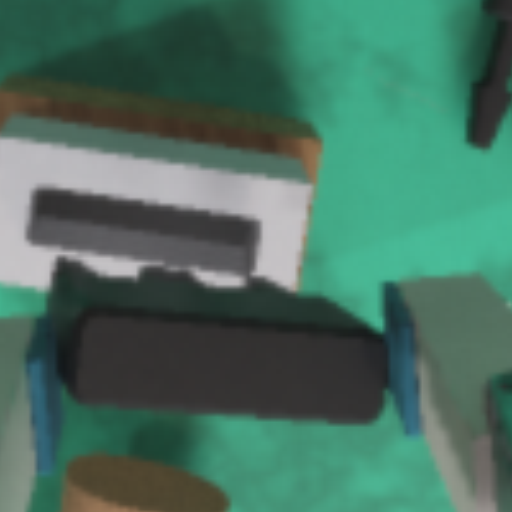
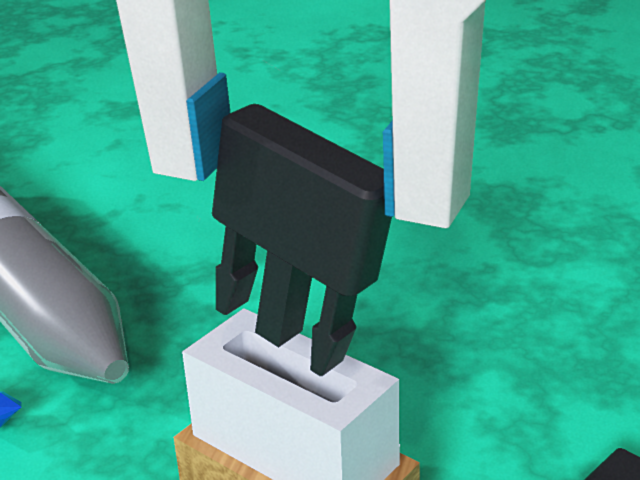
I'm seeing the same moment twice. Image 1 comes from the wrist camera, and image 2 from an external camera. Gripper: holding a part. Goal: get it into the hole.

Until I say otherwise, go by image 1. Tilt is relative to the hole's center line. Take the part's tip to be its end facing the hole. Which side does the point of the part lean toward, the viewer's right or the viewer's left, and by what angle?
The viewer's left, 10.9°
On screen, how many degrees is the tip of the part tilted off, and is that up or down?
2.6°, down
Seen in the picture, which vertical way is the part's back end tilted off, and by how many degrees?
Up, 2.6°
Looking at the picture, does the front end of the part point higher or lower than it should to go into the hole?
lower
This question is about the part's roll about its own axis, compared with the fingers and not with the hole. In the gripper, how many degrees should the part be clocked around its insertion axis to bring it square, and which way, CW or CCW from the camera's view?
12.9° CCW
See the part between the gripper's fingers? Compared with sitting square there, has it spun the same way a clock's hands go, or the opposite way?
It has spun the same way as a clock's hands, by 12.9°.
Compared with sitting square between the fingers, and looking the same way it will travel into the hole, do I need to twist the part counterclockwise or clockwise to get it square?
counterclockwise
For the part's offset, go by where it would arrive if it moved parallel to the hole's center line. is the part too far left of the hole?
no
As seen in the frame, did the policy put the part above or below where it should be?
Below
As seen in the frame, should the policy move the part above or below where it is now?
Above
